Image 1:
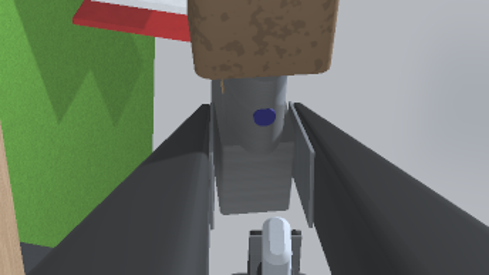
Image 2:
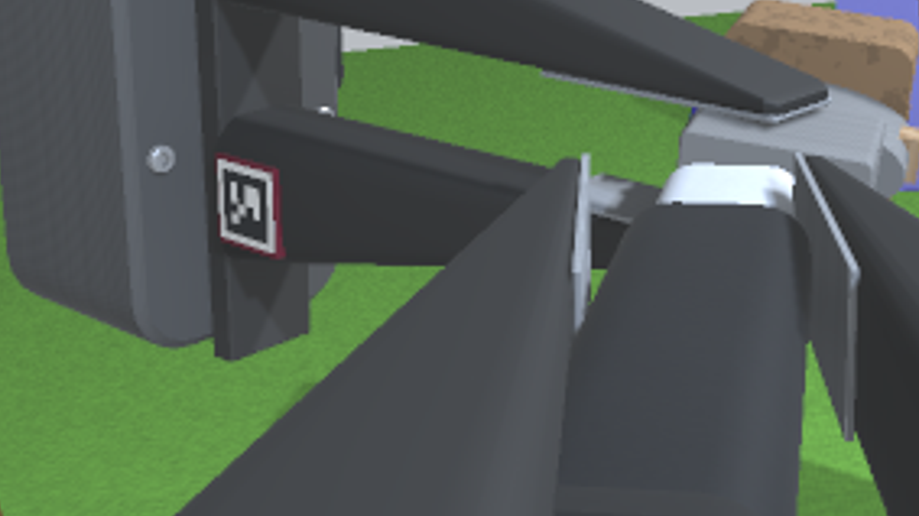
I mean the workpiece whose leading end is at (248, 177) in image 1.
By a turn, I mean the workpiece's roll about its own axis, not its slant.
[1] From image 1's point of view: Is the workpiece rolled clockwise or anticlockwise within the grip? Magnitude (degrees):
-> 5.5° anticlockwise
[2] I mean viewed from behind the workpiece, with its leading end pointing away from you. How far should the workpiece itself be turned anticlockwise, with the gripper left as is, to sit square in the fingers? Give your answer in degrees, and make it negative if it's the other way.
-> -5.5
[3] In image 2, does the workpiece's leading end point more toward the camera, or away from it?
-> Toward
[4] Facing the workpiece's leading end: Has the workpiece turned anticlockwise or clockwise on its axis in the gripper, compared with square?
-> Clockwise
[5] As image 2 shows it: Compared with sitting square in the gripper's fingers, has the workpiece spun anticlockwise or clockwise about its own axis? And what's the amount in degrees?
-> 5.5° clockwise
